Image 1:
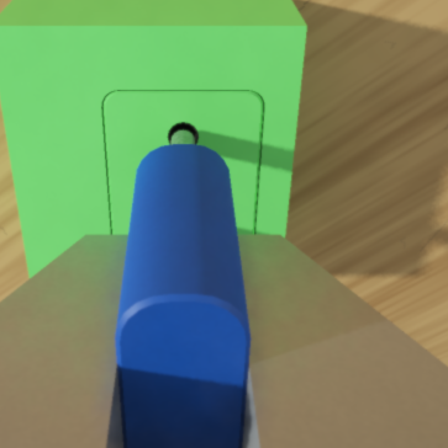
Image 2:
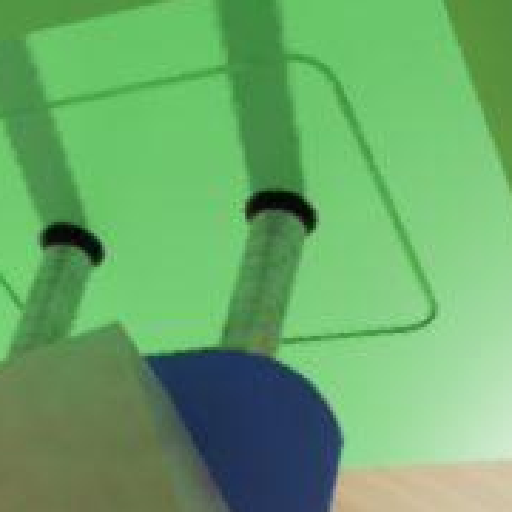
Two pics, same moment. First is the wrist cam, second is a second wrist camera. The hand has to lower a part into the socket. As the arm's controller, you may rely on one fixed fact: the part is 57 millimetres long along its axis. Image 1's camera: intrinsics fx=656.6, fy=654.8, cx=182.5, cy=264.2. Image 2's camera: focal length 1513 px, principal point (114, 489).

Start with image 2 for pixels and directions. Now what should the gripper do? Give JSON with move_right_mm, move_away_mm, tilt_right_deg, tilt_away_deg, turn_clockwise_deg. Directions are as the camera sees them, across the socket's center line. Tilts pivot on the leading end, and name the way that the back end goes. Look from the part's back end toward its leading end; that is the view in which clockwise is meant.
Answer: {"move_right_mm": -0.1, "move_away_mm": 0.0, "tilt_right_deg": -1, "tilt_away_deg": 0, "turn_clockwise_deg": 0}
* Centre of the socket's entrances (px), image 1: (183, 182)
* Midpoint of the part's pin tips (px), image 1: (182, 185)
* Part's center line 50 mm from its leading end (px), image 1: (182, 367)
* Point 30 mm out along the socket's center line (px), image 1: (183, 270)
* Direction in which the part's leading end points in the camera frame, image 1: [0.00, -0.57, 0.82]
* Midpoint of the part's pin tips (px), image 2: (170, 242)
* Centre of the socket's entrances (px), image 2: (172, 231)
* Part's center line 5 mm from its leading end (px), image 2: (155, 289)
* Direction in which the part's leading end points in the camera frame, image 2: [0.24, -0.82, 0.52]
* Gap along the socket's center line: 1.2 mm
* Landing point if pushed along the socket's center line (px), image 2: (173, 232)
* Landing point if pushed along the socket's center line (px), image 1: (182, 183)
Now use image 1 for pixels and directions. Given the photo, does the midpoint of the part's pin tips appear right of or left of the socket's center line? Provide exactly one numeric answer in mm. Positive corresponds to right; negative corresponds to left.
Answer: 0.0
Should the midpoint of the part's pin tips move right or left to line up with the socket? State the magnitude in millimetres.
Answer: 0.0 mm
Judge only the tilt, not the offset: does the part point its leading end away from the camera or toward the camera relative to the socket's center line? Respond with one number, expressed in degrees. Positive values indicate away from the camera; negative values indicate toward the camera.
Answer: -0.6
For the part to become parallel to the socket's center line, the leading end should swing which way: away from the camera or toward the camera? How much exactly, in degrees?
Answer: Away, 0.6°
